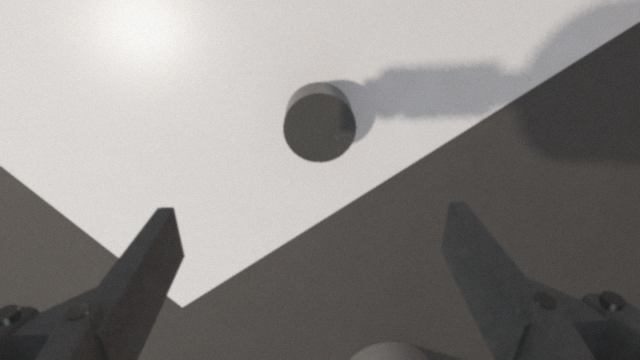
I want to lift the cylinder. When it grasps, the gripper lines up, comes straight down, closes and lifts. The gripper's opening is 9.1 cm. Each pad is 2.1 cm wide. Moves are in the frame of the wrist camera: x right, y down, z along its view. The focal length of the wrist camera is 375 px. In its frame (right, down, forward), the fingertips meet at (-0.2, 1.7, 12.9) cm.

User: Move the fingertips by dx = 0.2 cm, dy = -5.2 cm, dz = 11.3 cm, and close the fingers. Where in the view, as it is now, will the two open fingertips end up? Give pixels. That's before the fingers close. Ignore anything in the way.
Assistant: (248, 126) and (389, 124)

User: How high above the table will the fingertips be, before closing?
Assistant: 2.1 cm

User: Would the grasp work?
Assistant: Yes.
